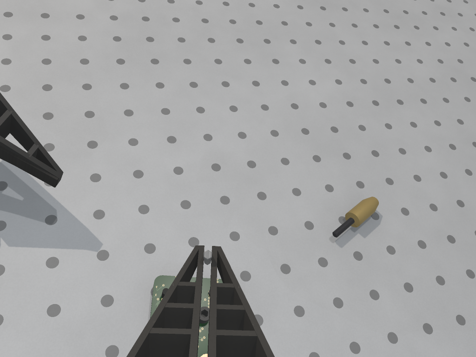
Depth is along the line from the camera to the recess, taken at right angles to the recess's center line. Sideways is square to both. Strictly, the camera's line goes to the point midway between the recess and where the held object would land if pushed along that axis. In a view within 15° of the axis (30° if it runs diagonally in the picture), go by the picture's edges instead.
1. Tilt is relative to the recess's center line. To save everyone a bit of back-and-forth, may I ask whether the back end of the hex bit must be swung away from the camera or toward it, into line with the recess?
Away
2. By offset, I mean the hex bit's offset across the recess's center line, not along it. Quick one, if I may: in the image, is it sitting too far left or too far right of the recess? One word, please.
left
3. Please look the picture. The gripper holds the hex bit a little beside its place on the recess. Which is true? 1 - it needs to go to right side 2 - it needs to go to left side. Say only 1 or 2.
1
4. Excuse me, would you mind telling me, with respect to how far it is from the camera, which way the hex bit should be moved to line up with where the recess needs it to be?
Nearer the camera
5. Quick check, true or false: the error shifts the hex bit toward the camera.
False
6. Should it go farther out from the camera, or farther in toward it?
Farther in toward the camera, 20.1 mm.
